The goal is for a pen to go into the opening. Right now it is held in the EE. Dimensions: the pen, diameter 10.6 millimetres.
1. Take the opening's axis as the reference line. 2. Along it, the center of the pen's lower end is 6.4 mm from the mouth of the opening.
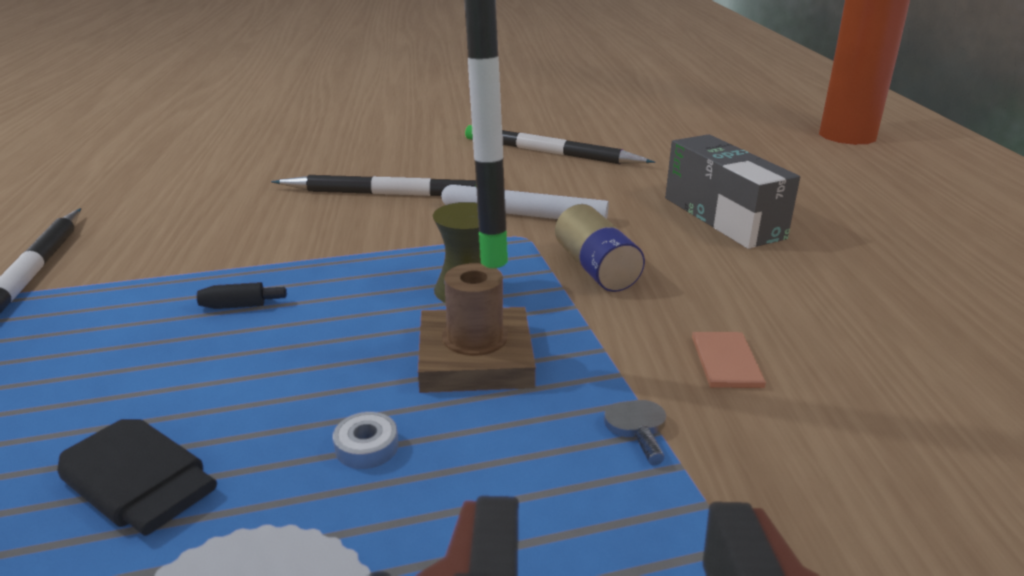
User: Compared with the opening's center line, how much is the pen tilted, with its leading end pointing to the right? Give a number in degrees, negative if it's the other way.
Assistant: +3
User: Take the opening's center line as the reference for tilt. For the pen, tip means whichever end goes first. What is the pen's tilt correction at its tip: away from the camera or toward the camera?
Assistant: The tip needs 3° away from the camera.
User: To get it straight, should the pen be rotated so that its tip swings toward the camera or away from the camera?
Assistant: Away from the camera
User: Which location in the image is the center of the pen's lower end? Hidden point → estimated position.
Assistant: [494, 263]
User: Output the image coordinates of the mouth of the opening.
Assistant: [473, 277]
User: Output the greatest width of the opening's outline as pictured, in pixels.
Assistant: 28 px
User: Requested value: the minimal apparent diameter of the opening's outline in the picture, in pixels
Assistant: 13 px
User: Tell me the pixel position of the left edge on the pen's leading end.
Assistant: [483, 264]
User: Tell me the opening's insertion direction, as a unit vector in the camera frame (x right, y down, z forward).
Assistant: [-0.01, 0.87, 0.49]
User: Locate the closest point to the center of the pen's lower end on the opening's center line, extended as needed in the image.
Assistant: [473, 262]
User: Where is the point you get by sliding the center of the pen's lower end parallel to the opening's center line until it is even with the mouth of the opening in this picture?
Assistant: [494, 278]
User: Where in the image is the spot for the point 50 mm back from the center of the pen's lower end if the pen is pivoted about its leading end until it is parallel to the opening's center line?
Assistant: [493, 140]
